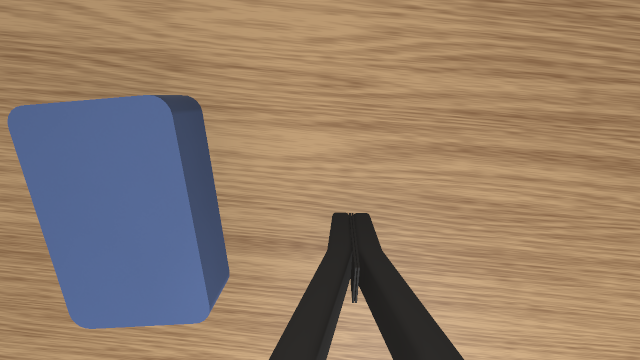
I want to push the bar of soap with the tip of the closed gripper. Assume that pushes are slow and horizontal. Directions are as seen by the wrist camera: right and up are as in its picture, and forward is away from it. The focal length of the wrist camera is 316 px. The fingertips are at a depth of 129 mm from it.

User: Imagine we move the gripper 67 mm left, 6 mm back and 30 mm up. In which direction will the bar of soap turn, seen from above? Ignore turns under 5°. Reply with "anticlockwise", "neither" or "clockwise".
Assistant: anticlockwise
